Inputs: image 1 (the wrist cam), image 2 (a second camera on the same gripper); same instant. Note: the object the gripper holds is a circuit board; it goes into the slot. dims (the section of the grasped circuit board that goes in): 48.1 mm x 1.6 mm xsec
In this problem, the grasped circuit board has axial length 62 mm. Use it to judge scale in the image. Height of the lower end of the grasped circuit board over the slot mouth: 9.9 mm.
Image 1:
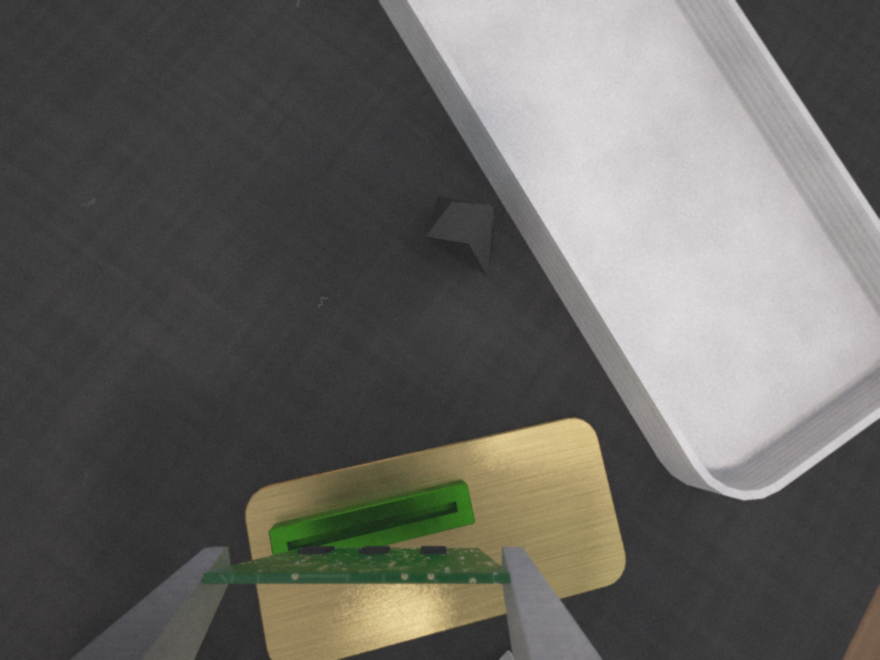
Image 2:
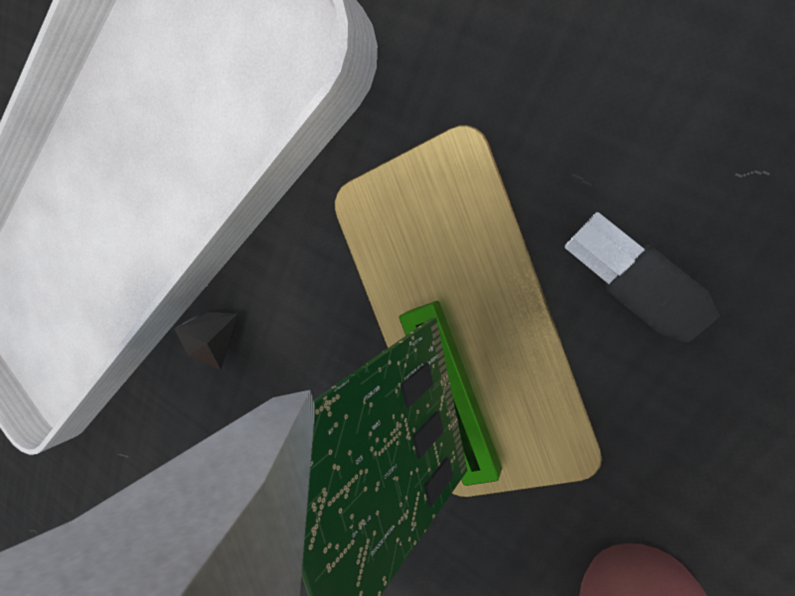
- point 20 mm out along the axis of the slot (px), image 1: x=373, y=546
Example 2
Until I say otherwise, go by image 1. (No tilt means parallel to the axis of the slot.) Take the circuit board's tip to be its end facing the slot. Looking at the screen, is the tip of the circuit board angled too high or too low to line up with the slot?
Too low
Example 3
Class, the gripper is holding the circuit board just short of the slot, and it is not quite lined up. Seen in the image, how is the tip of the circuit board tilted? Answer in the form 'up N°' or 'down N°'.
down 12°
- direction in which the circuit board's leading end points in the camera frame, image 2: [0.54, -0.32, 0.78]
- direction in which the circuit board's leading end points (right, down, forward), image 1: [0.00, 0.33, 0.94]
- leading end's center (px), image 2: x=450, y=397
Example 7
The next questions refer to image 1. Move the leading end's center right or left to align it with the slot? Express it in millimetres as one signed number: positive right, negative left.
-4.1
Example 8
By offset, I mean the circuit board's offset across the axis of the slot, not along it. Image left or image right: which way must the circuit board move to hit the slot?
Image left
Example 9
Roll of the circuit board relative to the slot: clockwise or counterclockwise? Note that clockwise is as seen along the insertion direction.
clockwise
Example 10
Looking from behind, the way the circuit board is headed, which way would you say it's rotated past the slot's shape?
Clockwise.
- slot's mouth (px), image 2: x=448, y=398
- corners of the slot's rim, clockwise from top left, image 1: x=286, y=542, x=456, y=501, x=458, y=511, x=288, y=553
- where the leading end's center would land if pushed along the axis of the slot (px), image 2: x=458, y=385
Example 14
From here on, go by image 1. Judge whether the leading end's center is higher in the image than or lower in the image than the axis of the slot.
lower
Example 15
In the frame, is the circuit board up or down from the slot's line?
It's down from the line in the frame.
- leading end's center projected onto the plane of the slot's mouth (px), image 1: x=388, y=541
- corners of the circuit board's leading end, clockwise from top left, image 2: x=432, y=319, x=437, y=318, x=467, y=468, x=462, y=468
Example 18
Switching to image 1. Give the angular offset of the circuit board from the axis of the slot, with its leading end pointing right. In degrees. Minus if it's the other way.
6
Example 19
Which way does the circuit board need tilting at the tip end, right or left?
Left
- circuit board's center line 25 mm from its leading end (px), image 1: x=379, y=558
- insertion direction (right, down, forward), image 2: [0.38, -0.20, 0.90]
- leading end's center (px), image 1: x=389, y=551
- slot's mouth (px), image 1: x=374, y=526
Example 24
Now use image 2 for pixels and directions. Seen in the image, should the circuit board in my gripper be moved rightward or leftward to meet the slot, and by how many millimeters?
Leftward, 3.2 mm
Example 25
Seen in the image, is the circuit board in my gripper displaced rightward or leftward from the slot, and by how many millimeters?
Rightward, 3.2 mm
